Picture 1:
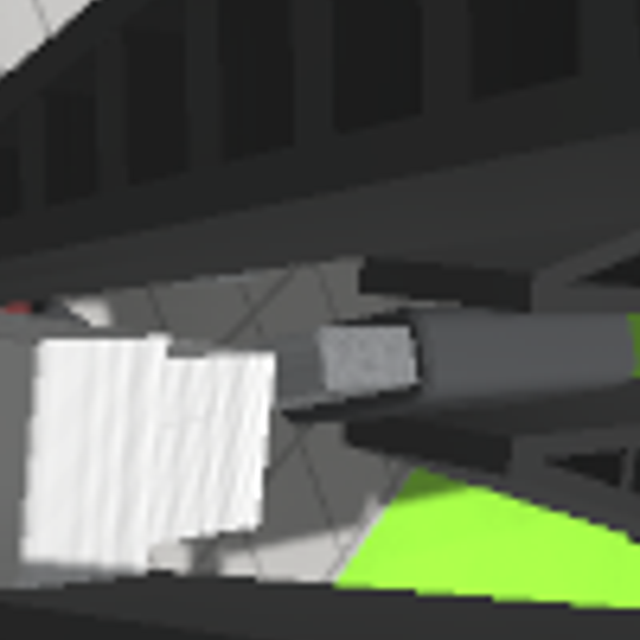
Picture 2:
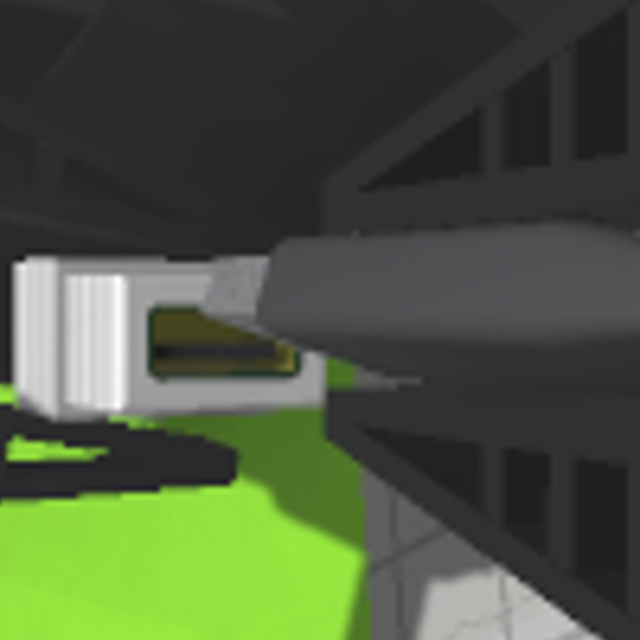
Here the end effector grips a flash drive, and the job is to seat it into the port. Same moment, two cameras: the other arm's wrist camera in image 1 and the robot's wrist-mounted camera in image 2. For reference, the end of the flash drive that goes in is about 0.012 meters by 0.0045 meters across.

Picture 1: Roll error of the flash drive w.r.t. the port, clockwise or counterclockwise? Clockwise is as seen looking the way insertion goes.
Clockwise

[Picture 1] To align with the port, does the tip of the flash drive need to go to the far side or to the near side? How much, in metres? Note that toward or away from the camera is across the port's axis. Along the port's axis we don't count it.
0.0009 m to the far side

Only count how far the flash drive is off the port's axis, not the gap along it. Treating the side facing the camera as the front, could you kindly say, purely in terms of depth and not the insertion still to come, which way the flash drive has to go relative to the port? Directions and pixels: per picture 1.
Toward the back

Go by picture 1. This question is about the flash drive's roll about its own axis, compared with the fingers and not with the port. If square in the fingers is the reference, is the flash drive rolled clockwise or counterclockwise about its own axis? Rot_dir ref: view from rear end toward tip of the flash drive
Clockwise

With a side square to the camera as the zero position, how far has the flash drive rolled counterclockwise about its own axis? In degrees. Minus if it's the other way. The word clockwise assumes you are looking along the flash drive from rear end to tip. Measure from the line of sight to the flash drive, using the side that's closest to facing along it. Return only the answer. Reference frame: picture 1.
-7.4

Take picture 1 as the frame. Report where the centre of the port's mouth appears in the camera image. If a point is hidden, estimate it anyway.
(156, 417)

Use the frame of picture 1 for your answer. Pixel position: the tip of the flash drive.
(253, 374)

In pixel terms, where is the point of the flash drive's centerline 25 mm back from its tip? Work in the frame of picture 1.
(433, 363)

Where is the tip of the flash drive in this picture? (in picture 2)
(275, 310)

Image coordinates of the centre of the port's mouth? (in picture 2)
(227, 341)

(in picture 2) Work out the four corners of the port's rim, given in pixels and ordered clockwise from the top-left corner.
(154, 310), (295, 310), (295, 371), (154, 374)

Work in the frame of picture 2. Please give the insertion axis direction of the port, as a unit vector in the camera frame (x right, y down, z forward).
[-0.51, -0.01, 0.86]

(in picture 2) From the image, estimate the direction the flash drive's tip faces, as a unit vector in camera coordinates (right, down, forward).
[-0.51, -0.01, 0.86]

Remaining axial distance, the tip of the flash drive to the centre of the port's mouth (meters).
0.0102 m

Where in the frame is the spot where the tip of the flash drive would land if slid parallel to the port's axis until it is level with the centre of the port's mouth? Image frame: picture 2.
(223, 309)

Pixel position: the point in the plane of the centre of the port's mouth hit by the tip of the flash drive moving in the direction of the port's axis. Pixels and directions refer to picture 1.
(163, 379)

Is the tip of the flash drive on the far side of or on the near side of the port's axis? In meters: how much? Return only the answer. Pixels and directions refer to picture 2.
0.0004 m to the near side
